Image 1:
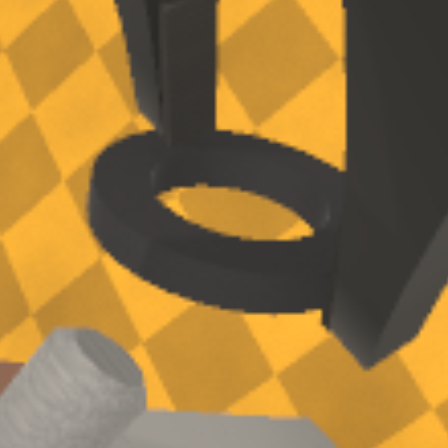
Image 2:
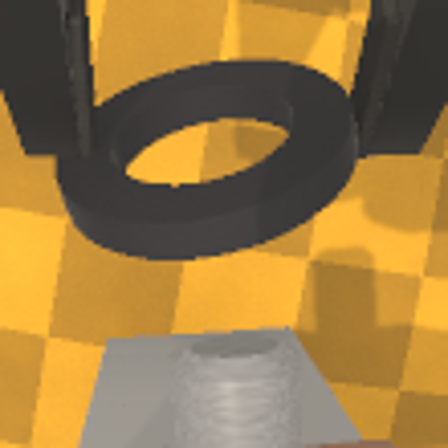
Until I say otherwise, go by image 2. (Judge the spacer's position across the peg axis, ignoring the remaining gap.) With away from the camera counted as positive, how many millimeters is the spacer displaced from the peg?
5.0 mm
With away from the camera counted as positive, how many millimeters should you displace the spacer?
-5.0 mm
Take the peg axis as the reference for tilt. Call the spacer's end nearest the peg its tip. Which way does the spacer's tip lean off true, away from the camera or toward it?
Away
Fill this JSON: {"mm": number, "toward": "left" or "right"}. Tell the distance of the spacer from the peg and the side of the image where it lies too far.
{"mm": 1.5, "toward": "left"}
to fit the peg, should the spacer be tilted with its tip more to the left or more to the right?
left
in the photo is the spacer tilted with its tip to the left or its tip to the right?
right
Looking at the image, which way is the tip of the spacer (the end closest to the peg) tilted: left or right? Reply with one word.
right
